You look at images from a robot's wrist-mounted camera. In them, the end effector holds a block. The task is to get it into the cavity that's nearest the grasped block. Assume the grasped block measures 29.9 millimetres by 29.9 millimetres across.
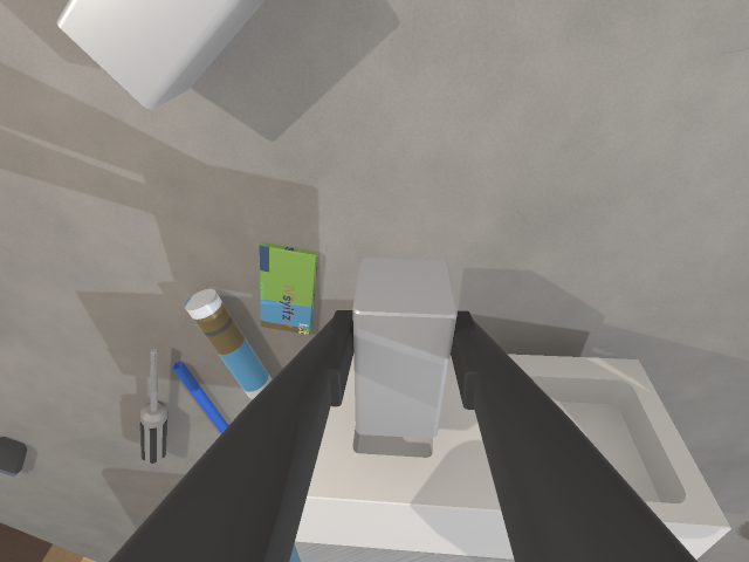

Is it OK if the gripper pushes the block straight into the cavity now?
No. Tilt the block's rear end 2° left and 2° closer to the camera, pivoting on its tip. Move the block 1.0 mm left. Then slide it straight in.
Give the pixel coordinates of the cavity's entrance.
(394, 420)
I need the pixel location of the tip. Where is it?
(396, 403)
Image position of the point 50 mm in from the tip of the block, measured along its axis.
(403, 303)
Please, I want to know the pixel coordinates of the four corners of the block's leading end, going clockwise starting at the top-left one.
(362, 374), (430, 377), (435, 437), (357, 433)
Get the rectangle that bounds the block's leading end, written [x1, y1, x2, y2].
[357, 374, 435, 437]
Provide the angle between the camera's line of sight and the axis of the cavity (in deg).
34°
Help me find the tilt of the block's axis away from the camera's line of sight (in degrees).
38°
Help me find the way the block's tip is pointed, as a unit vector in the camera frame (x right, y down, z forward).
[-0.01, 0.82, 0.58]
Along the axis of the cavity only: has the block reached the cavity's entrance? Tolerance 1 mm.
no
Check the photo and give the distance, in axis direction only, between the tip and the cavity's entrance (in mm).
10.7 mm
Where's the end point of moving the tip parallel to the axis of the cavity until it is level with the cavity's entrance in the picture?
(396, 420)
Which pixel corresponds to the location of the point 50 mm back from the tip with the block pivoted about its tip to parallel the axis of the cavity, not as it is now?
(397, 307)
